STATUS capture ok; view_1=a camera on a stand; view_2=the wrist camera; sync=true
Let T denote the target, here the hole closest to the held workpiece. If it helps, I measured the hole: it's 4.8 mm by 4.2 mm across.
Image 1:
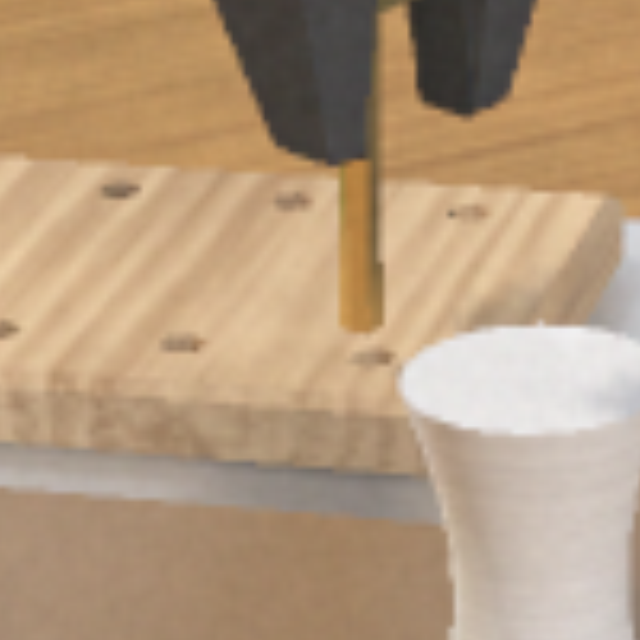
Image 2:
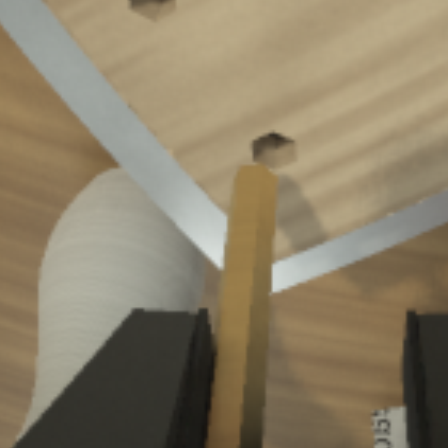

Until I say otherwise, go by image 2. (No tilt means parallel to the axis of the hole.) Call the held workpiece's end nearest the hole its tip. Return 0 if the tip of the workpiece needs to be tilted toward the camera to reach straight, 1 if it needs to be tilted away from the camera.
1
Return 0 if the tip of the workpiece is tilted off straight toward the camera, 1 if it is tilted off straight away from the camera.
0
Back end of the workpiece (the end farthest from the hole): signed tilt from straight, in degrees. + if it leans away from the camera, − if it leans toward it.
2°
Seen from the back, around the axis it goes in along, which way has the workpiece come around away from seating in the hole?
Clockwise
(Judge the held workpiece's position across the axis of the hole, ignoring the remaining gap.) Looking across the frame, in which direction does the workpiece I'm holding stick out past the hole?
To the left.
